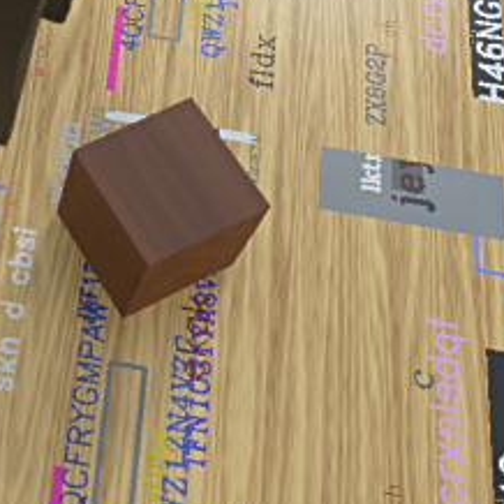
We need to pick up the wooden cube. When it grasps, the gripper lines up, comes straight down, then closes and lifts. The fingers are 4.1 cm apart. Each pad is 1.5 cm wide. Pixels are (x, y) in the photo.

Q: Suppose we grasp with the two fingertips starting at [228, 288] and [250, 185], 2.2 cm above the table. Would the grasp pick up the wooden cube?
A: No.
